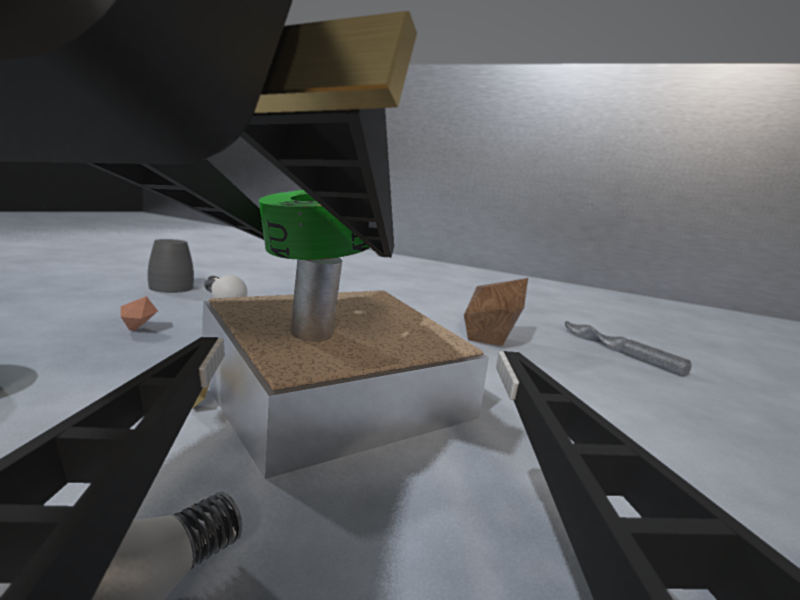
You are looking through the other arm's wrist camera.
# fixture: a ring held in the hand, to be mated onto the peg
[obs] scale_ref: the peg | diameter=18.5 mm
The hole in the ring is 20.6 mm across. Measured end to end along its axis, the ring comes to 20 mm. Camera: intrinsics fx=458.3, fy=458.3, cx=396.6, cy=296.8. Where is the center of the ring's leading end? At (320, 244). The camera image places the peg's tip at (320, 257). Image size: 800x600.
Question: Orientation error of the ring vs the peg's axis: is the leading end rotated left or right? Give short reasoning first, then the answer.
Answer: Leading end at (320, 244)
10 mm back along its center line: (318, 220)
If it were straight, that would be at (323, 220)
The difference has a component of 4.8 px left
At about 2.52 px/mm, that's 4.8 / 2.52 = 1.9 mm
Its tail end leans asin(1.9 / 10) = 11° that way, so its leading end points right
So: Right
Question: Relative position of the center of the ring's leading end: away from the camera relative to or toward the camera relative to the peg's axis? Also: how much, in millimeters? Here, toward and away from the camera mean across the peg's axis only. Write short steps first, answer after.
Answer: Leading end at (320, 244), peg at (320, 257)
Gap along the axis ≈ 5.6 mm
Pushed straight on, it lands at (319, 258)
Its miss has a component of 0.4 px toward the camera
Scale that way ≈ 0.6 px/mm
Offset = 0.4 / 0.6 = 0.7 mm
So: Toward, 0.7 mm
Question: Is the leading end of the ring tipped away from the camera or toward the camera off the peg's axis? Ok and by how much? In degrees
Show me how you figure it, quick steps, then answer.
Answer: If it were straight, the ring would be seen about 77° from end-on
It's seen about 76° from end-on
Its tail end leans 77 - 76 = 1° toward the camera, so its leading end points away from the camera
So: Away, 1°
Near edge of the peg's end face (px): (319, 263)
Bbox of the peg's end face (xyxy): [297, 251, 342, 264]
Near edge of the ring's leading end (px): (319, 259)
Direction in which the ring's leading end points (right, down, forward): [0.02, 0.93, 0.36]
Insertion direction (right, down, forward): [-0.16, 0.94, 0.30]
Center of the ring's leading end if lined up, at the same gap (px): (321, 244)
